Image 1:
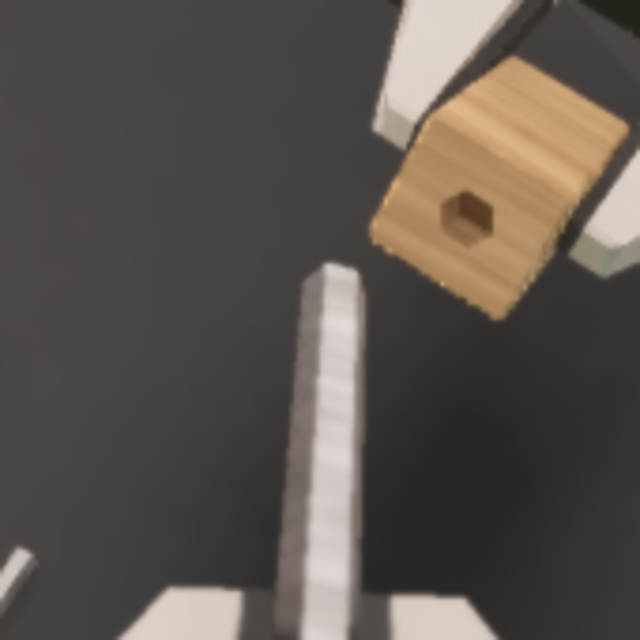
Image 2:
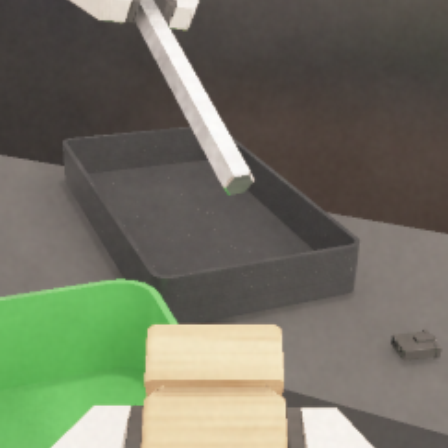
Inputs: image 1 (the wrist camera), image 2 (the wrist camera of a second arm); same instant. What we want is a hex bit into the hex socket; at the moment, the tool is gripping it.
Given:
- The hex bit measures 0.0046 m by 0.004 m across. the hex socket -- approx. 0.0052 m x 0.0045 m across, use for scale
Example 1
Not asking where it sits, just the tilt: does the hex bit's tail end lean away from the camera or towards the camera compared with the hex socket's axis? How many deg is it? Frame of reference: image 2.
away, 1 degree

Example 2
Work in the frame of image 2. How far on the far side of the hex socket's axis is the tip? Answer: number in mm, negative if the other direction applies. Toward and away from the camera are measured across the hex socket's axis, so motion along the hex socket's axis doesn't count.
0.0
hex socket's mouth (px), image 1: (466, 219)
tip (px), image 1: (334, 288)
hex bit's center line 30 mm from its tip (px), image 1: (319, 565)
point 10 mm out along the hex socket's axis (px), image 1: (431, 254)
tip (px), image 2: (239, 184)
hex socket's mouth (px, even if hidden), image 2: (214, 351)
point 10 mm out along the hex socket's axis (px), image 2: (214, 276)
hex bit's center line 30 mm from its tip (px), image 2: (161, 40)
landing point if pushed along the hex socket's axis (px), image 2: (243, 351)
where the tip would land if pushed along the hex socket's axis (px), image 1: (434, 197)
